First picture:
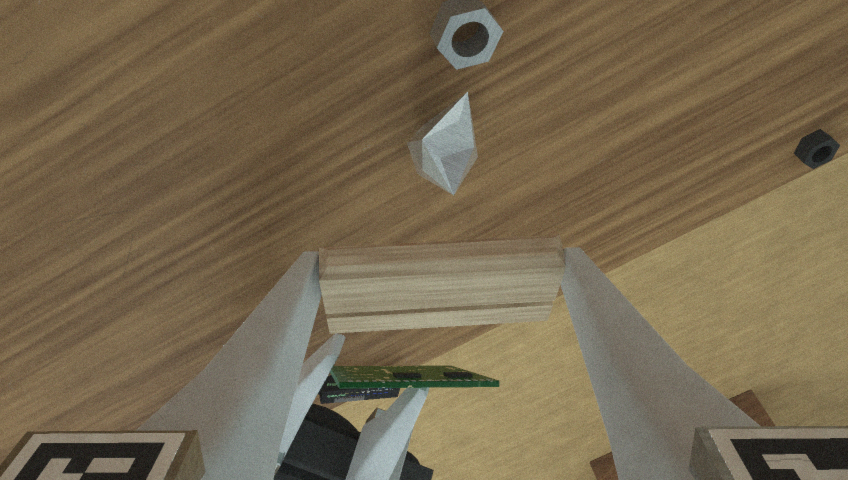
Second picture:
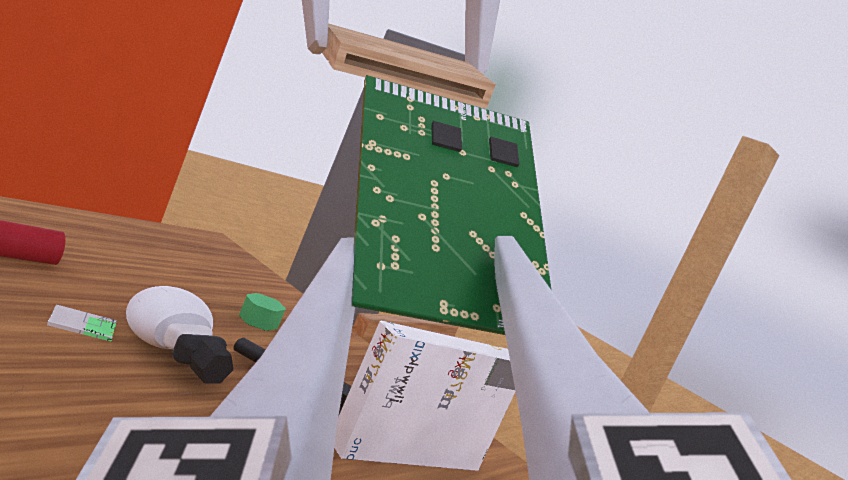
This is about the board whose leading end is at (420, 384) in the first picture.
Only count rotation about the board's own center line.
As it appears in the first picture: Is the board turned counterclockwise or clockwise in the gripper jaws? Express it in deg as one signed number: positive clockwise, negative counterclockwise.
-21.8
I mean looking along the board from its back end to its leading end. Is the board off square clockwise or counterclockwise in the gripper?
clockwise
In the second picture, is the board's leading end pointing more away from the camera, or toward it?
away
